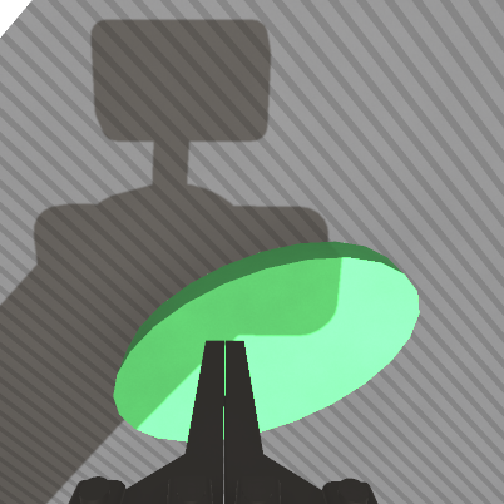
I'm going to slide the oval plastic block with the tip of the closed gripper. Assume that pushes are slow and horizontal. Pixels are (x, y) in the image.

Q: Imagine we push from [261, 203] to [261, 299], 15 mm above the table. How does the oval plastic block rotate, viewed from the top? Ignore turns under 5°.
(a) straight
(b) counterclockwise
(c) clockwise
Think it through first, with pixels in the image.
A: In the image, it goes mostly down.
The center of mass is at [259, 343]. Projected to the push's height, it's at [260, 347].
The push's line passes through the center of mass.
Pushing down, through the center of mass, slides it with almost no turn.
Answer: a
